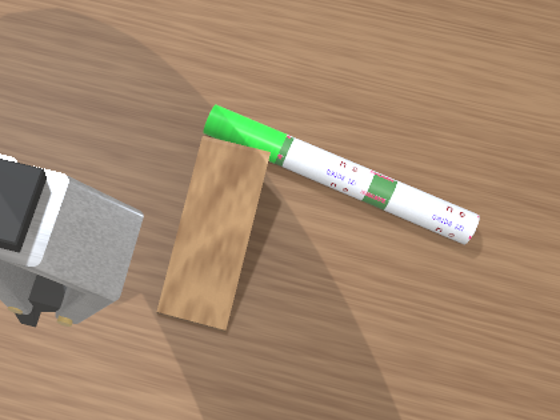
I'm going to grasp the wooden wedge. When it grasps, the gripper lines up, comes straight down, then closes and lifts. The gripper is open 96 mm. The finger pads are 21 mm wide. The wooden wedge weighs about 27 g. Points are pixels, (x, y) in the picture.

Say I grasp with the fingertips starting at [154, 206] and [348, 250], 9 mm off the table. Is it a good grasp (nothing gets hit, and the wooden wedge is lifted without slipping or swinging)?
Yes.
